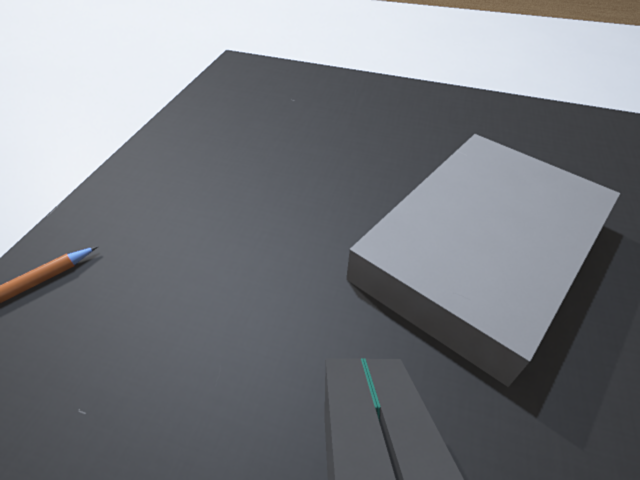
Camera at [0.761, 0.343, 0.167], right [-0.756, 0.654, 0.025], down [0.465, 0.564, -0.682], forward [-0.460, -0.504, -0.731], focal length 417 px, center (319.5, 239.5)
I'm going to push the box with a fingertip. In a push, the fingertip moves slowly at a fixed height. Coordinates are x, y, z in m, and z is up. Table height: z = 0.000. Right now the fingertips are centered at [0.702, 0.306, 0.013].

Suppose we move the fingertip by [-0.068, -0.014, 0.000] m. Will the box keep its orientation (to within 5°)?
Yes.
